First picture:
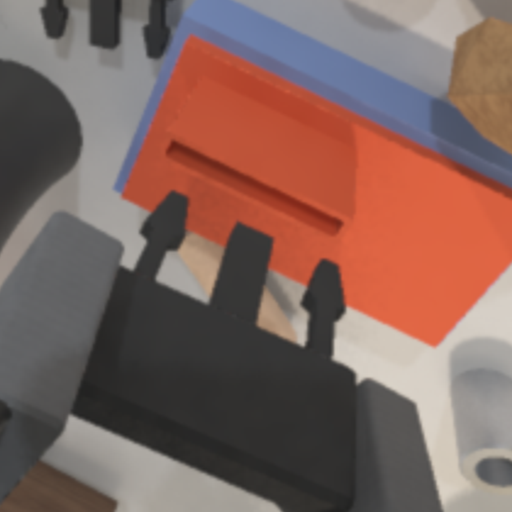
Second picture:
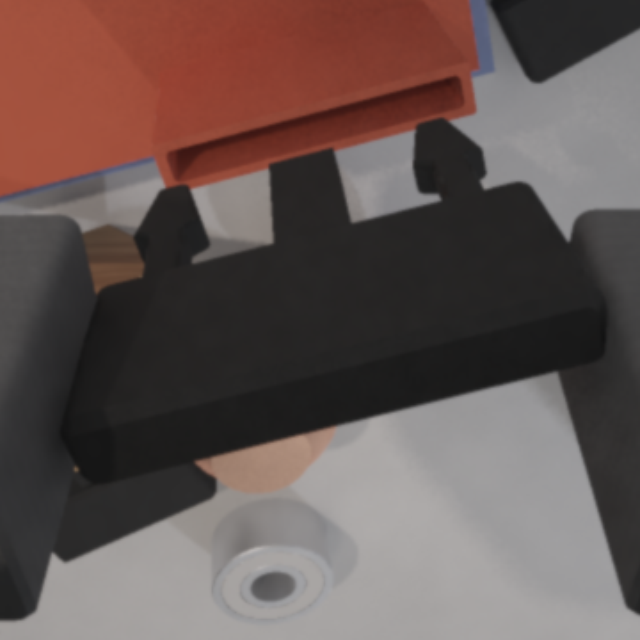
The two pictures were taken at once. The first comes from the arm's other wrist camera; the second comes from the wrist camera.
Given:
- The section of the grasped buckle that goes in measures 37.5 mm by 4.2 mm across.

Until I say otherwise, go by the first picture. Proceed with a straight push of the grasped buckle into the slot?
No. Tilt the grasped buckle's tail end 3 degrees toward the viewer, pivoting on its leading end. Move the grasped buckle 0.0022 m to the left and 0.0013 m toward the viewer. Then push it straight in.
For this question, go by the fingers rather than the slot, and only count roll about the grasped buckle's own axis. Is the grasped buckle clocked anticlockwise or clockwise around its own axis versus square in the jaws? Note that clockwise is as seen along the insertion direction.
Anticlockwise
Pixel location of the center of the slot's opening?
[253, 188]
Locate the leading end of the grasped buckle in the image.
[252, 234]
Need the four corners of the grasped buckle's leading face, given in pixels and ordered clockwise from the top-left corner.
[171, 188], [341, 265], [330, 279], [164, 204]
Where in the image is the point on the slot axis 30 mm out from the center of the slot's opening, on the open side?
[214, 317]
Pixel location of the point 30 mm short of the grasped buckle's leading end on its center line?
[208, 403]
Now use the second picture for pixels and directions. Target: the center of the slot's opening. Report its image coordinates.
[316, 129]
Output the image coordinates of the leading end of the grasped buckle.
[305, 169]
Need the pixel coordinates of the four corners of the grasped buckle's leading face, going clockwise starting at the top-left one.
[156, 190], [446, 115], [452, 148], [167, 221]
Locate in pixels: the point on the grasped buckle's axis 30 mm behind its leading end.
[329, 340]
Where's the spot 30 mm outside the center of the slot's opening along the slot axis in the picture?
[353, 275]
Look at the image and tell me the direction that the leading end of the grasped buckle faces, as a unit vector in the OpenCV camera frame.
[-0.08, -0.41, 0.91]
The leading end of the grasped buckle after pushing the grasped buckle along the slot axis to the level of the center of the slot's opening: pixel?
[296, 128]
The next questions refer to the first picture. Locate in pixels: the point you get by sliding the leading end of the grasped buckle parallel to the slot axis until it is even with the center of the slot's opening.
[262, 197]
